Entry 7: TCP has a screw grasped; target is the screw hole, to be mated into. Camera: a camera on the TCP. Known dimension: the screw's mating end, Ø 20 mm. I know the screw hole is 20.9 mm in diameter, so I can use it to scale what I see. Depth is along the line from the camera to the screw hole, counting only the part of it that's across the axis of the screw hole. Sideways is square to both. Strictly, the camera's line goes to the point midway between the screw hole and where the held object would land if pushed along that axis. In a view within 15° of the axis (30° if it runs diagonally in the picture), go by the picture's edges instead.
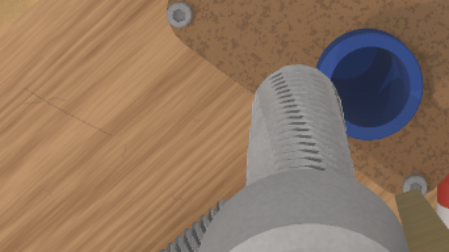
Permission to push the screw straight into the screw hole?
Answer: No. Tilt the screw's rear end 5° right, pivoting on its tip. Shift the screw 17.7 mm right and 11.6 mm away from the camera. Then push it straight in.

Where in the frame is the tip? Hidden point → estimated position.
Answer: (296,106)

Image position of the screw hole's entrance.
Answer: (370,87)

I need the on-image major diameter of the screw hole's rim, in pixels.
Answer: 82 px

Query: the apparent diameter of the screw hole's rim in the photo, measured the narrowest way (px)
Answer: 79 px

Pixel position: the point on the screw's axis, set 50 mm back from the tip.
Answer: (301,209)

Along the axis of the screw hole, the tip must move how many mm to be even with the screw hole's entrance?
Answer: 26.7 mm

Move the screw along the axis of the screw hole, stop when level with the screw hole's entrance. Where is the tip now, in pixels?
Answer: (288,76)

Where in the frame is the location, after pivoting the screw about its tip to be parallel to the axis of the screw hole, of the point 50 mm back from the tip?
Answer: (321,191)
